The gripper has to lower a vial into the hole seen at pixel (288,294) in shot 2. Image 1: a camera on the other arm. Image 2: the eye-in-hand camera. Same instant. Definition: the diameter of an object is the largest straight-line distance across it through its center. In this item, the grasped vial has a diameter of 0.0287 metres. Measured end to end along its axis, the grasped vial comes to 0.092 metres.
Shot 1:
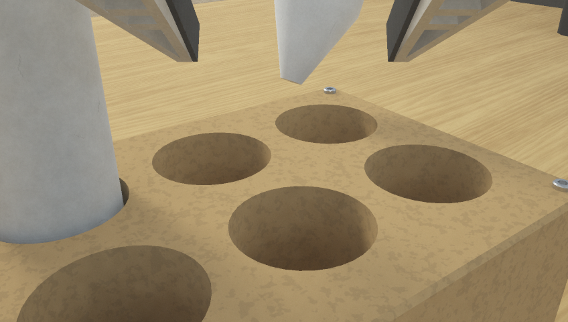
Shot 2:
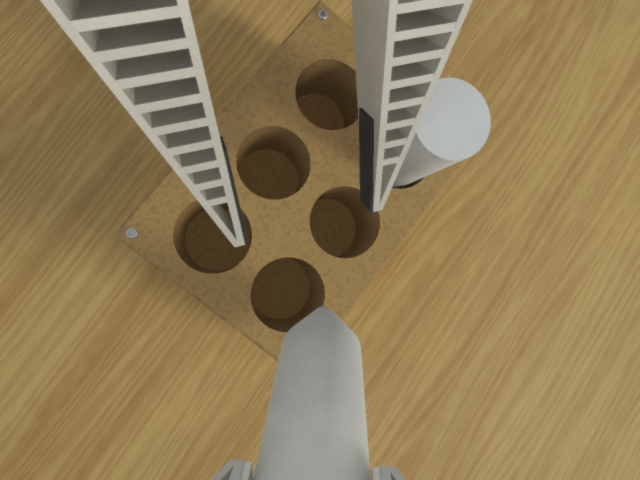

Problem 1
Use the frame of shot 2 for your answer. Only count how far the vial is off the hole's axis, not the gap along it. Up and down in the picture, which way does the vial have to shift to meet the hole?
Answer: Up
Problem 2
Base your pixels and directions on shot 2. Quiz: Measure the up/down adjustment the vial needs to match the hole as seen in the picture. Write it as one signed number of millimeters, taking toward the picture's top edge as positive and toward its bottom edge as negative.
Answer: +7.2 mm
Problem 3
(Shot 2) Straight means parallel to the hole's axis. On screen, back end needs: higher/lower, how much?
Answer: Higher, 24°
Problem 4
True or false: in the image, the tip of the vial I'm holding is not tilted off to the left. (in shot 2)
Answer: True
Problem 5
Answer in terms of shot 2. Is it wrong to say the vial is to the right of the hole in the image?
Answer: No
